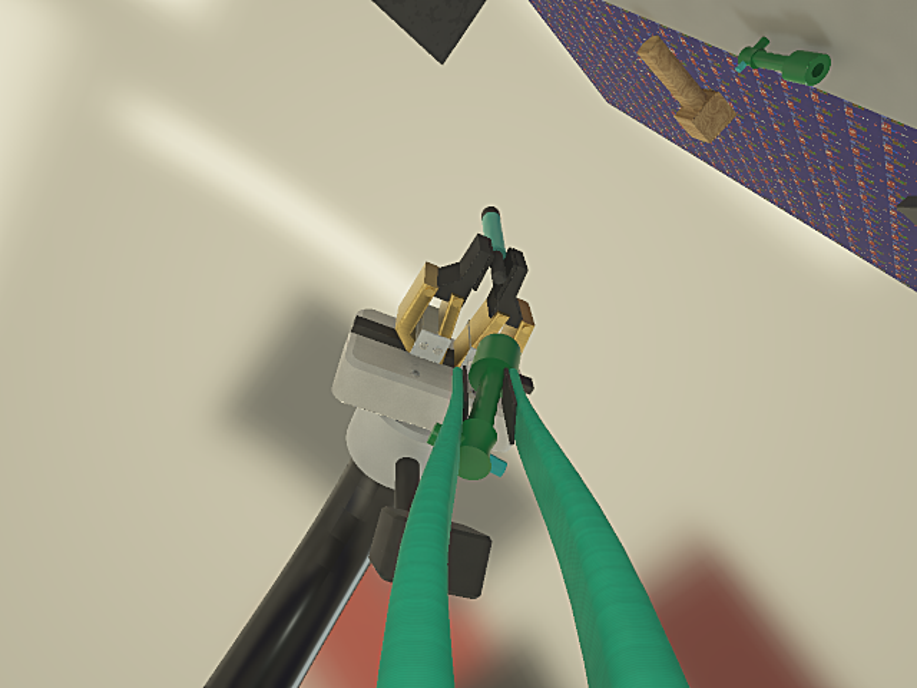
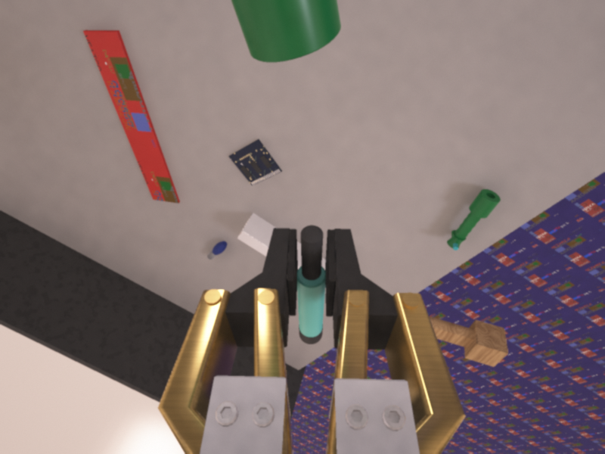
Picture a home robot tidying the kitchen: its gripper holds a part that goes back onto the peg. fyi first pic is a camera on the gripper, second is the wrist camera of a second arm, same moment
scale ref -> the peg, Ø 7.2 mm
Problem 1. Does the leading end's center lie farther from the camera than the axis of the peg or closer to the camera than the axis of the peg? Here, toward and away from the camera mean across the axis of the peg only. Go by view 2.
closer
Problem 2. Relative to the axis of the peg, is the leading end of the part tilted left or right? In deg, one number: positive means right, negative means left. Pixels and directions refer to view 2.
14
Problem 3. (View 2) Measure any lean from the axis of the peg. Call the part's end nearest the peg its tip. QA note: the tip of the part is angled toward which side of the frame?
Right
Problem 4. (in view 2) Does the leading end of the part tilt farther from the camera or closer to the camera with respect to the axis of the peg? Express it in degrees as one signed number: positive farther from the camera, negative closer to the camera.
-3
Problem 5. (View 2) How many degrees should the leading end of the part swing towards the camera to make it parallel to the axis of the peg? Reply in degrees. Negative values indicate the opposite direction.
-3
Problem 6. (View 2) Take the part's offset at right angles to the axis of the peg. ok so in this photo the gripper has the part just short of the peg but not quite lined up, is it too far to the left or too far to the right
too far to the left
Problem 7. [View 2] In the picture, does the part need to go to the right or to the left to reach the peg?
It needs to go to the right.
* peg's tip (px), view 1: x=499, y=279
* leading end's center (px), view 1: x=499, y=352
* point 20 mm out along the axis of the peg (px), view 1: x=502, y=301
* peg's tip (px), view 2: x=311, y=231
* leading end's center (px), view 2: x=294, y=39
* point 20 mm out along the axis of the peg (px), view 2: x=312, y=184
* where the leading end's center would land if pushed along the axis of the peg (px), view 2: x=300, y=234
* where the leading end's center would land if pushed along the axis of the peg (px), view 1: x=491, y=278
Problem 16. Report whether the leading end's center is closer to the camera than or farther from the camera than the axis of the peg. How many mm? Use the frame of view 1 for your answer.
closer, 1 mm
